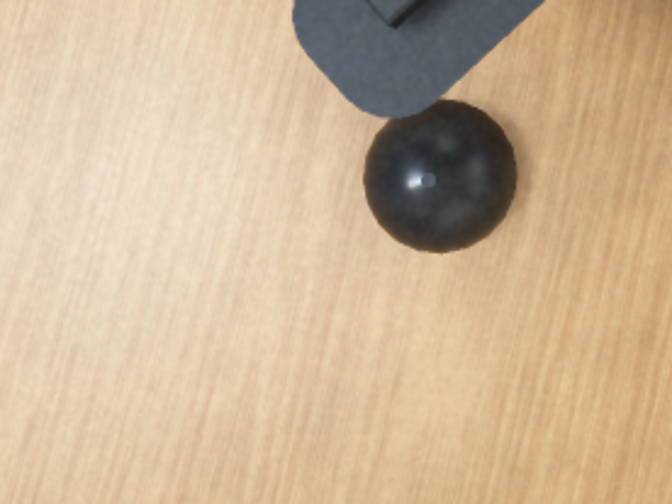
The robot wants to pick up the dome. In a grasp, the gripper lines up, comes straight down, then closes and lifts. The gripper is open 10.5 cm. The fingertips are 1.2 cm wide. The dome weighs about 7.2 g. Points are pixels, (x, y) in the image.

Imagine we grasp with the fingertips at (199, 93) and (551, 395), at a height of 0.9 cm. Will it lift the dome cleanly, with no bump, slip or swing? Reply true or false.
false
